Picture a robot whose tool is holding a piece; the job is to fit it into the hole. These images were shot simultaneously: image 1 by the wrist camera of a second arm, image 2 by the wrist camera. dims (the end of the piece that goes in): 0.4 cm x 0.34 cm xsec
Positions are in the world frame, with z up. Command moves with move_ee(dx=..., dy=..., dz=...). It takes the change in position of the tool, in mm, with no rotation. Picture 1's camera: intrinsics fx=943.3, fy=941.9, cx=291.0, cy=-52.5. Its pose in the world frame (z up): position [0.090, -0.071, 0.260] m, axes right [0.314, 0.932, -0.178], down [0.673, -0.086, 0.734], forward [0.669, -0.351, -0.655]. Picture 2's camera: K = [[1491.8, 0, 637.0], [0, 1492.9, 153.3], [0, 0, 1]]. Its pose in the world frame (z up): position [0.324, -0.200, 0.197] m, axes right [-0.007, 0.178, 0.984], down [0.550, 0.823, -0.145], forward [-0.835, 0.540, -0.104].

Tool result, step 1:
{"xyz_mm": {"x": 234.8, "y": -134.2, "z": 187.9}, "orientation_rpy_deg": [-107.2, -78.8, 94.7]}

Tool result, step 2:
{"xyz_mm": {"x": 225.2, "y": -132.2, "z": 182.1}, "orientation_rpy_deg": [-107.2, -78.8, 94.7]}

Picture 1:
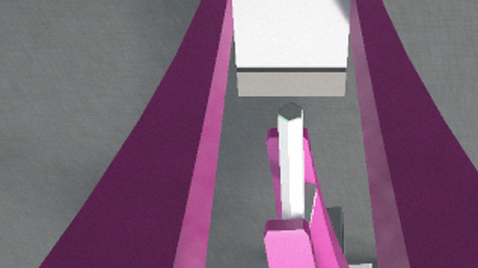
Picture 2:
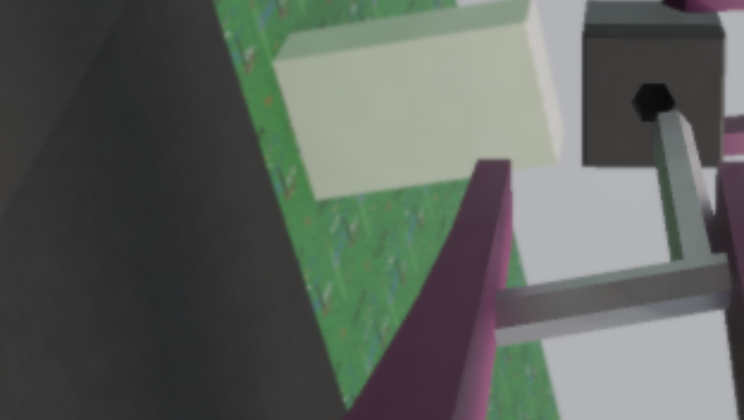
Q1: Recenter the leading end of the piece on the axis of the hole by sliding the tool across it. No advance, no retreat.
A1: move_ee(dx=0.1, dy=-0.1, dz=-1.4)

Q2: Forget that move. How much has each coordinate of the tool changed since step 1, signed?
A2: {"x": -9.6, "y": 2.0, "z": -5.8}

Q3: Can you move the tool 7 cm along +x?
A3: move_ee(dx=70.0, dy=0.0, dz=0.0)
